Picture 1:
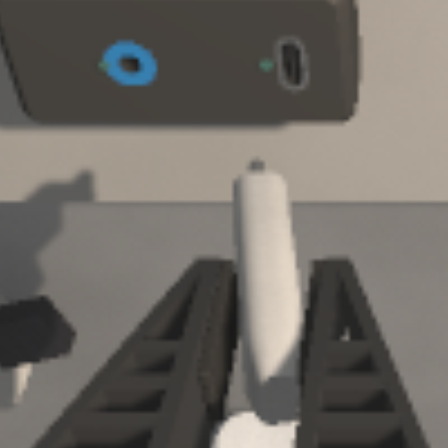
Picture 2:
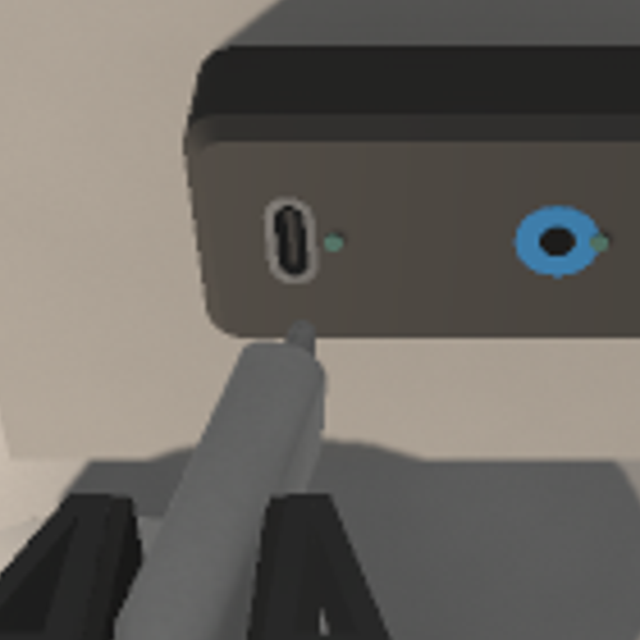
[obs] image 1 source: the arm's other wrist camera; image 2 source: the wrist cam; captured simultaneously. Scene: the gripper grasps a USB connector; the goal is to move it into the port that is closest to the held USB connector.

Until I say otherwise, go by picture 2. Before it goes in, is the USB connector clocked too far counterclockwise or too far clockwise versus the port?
clockwise
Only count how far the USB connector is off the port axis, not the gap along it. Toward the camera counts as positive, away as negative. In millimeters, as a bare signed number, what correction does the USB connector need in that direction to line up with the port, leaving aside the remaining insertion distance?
-6
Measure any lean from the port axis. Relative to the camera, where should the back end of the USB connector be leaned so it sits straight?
Toward the camera
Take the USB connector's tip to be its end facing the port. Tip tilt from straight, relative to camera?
2° toward the camera.
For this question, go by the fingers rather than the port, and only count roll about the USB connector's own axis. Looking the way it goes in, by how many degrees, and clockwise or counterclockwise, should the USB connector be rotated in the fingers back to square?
It should be rotated 7° counterclockwise back to square.
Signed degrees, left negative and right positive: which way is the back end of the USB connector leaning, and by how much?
-11°
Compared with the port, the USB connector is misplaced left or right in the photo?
Right
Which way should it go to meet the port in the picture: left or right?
Left
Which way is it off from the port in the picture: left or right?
Right
